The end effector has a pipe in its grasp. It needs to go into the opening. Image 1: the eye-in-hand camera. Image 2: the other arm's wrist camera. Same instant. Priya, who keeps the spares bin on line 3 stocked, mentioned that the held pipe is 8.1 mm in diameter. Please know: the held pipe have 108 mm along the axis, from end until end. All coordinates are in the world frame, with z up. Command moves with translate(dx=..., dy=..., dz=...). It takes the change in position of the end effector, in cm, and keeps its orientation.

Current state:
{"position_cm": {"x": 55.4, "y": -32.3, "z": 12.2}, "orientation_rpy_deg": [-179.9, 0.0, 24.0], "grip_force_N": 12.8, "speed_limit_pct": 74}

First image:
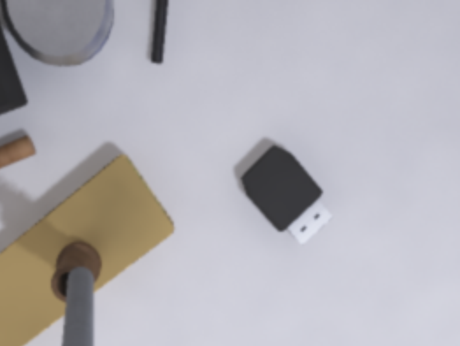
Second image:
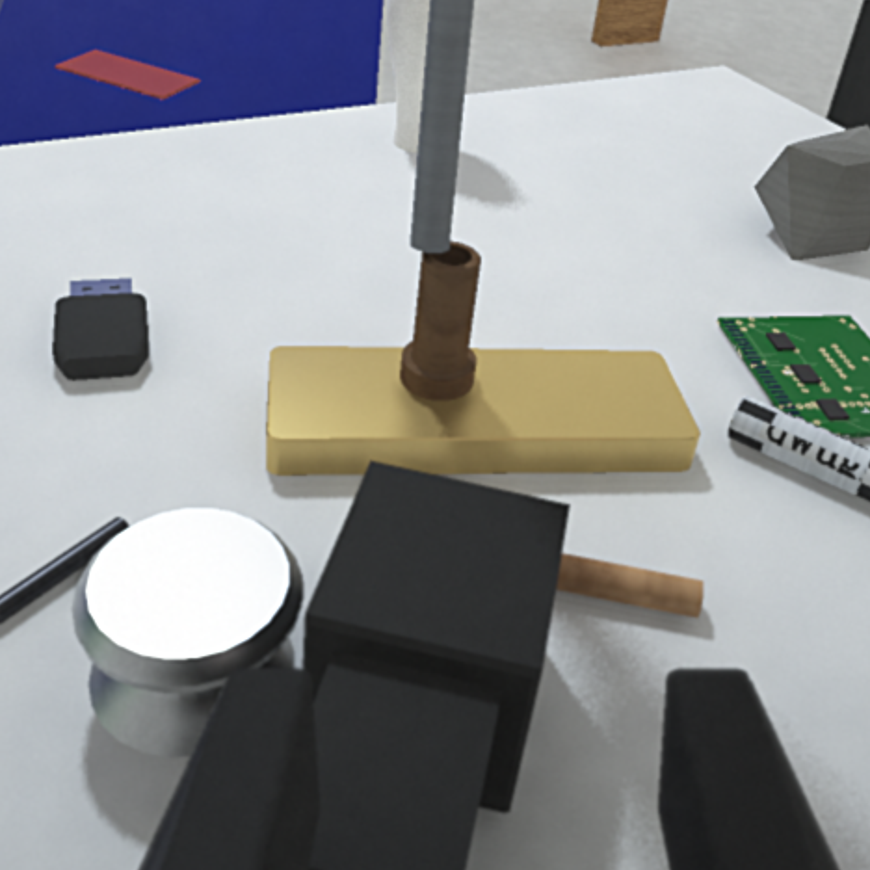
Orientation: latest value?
[-179.9, 0.0, 24.0]
